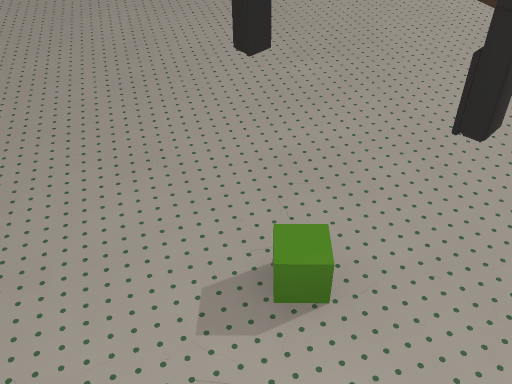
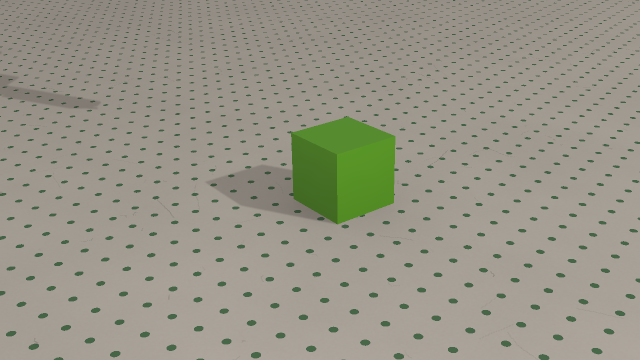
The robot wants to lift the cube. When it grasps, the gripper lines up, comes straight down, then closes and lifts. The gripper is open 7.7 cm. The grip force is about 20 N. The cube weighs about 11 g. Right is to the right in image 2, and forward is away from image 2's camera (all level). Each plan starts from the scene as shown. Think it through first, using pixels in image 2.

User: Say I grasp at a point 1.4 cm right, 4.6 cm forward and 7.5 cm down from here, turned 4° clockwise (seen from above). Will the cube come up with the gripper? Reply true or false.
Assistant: Open fingertips: [403, 157] and [415, 84]
Their height above the table: 1.4 cm
Way in: a finger hits the cube at [385, 134].
Answer: false

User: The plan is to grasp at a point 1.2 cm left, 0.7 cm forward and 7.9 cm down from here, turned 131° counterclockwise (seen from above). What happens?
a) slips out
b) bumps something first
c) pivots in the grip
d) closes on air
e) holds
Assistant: Open fingertips: [233, 203] and [429, 143]
Their height above the table: 1.0 cm
Way in: clear.
The fingers overlap it by 1.3 cm from their tips.
Width at the pads: 2.2 cm
Once gripped, the pads press on it head-on.
Weight: about 11 g
Center of mass: [343, 168], 0.2 cm horizontally from the middle of where it's gripped
The pads can hold that.
Answer: e

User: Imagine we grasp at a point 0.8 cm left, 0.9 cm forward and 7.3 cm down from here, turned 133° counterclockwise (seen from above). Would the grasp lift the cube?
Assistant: Open fingertips: [250, 183] and [438, 123]
Their height above the table: 1.6 cm
Way in: clear.
The fingers overlap it by 0.7 cm from their tips.
Width at the pads: 2.2 cm
Once gripped, the pads press on it head-on.
Weight: about 11 g
Center of mass: [343, 168], 0.1 cm horizontally from the middle of where it's gripped
The pads can hold that.
Answer: Yes.
